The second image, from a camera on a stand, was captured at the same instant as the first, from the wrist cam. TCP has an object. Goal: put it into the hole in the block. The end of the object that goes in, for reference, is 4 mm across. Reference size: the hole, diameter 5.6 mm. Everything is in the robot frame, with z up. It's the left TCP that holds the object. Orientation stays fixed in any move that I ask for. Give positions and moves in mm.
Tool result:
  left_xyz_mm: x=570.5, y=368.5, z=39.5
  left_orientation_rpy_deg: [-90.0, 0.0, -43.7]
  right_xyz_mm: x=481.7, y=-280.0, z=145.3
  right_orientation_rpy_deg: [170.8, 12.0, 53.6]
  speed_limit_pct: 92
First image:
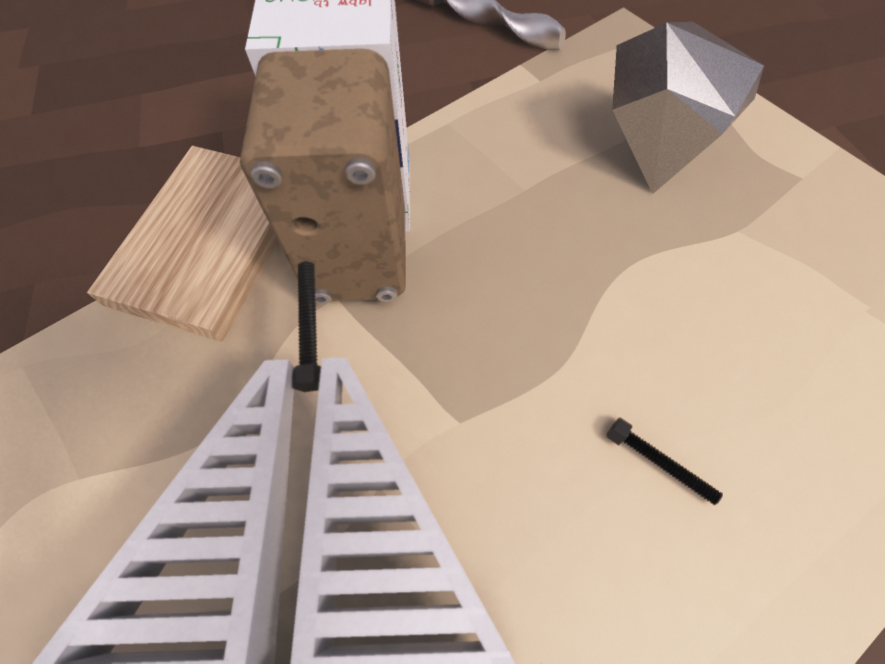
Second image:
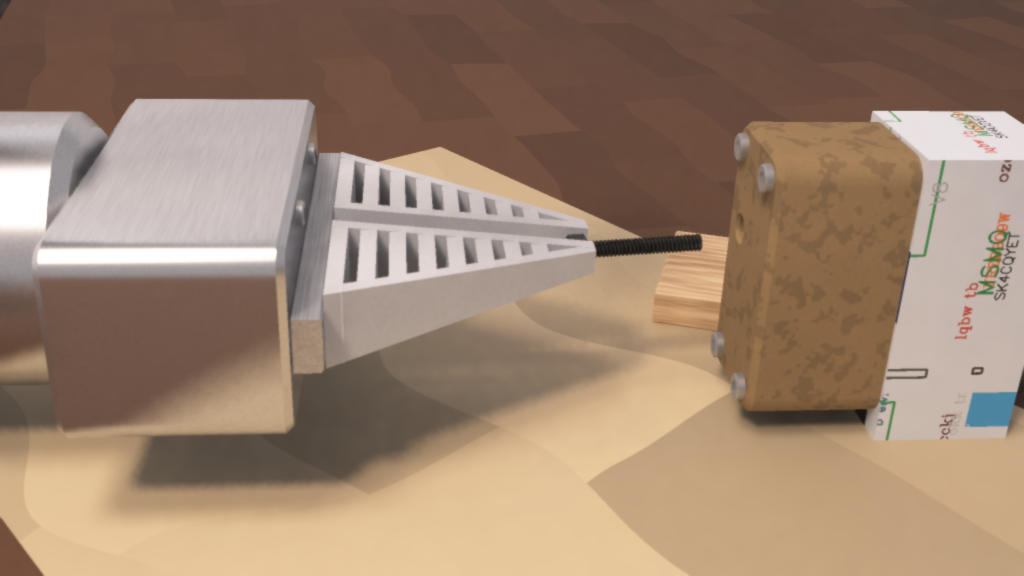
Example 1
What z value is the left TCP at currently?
39.5 mm
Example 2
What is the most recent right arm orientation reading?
[170.8, 12.0, 53.6]
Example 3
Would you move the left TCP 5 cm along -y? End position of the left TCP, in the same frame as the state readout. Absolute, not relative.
x=570.5, y=318.5, z=39.5
